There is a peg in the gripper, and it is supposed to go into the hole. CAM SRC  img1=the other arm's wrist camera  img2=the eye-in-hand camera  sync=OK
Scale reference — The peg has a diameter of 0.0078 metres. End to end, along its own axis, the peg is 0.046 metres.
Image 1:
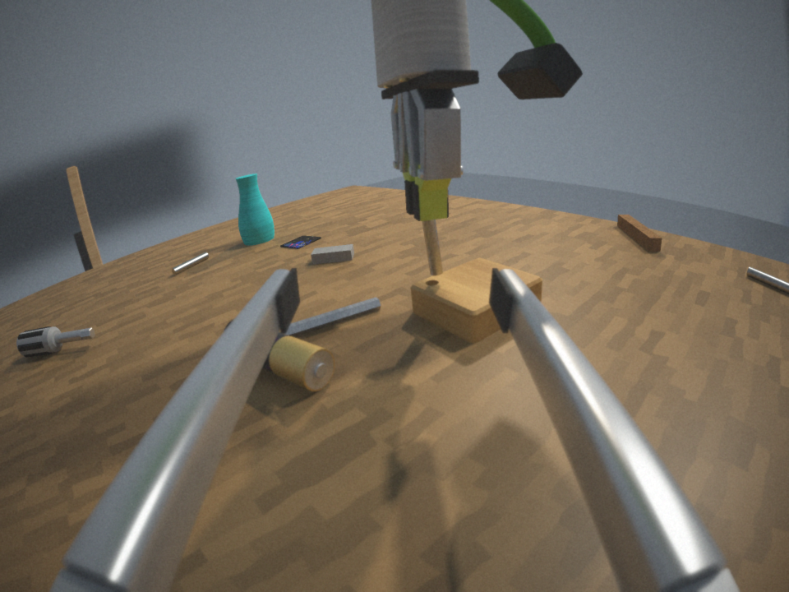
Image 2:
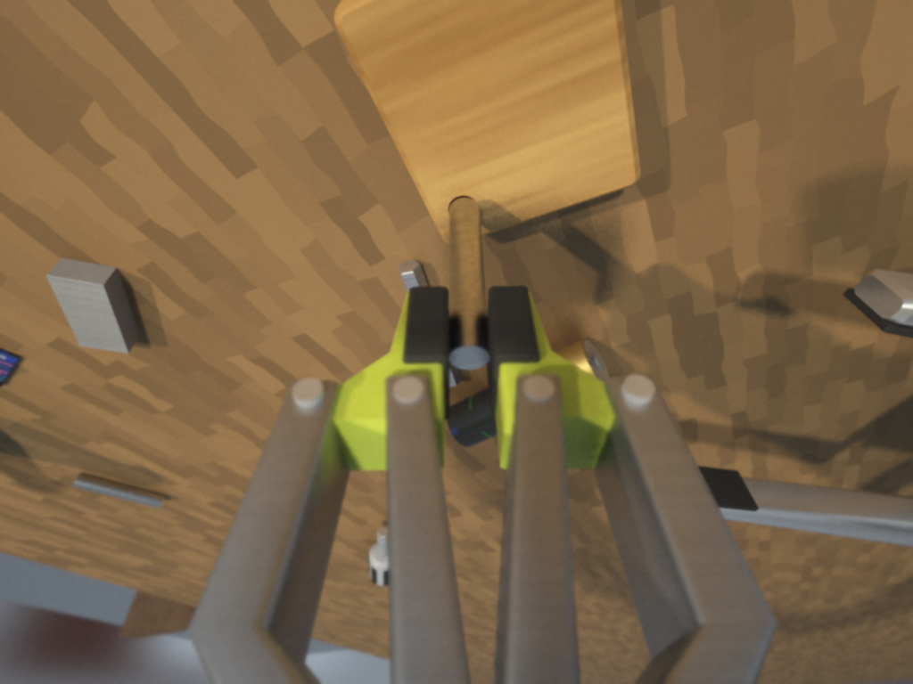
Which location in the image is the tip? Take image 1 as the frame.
(436, 272)
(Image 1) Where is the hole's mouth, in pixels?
(432, 282)
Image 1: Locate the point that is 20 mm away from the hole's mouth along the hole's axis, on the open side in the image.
(429, 251)
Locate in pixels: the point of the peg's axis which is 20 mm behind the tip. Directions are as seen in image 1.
(431, 241)
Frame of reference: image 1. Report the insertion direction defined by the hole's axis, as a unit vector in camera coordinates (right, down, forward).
[0.11, 0.90, 0.42]
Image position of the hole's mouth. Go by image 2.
(463, 209)
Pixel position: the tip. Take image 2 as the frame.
(464, 210)
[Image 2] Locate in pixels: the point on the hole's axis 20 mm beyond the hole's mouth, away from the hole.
(464, 255)
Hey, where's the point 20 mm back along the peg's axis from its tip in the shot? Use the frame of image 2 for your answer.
(466, 264)
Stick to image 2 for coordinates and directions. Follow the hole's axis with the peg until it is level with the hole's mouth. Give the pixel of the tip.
(464, 198)
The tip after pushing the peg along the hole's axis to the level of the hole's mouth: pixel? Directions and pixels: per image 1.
(437, 281)
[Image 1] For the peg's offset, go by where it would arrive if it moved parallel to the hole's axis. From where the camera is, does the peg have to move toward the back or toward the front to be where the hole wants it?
front
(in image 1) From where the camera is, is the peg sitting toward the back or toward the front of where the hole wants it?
back
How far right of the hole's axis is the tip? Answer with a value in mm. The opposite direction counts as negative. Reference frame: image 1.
3
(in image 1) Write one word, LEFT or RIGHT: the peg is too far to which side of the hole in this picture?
RIGHT
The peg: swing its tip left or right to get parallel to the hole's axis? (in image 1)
Left
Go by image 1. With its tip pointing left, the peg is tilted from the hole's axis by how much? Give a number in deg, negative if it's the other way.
-4
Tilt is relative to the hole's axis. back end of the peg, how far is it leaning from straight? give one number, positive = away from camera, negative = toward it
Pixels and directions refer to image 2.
+4°
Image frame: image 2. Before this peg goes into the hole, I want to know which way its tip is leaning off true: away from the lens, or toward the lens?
Toward the lens
